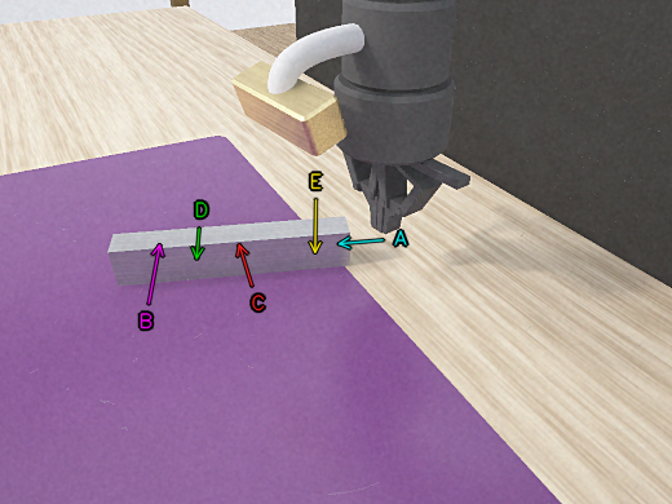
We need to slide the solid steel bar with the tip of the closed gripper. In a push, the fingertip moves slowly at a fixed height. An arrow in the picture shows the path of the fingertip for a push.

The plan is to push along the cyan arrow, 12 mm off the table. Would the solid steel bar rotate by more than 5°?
No
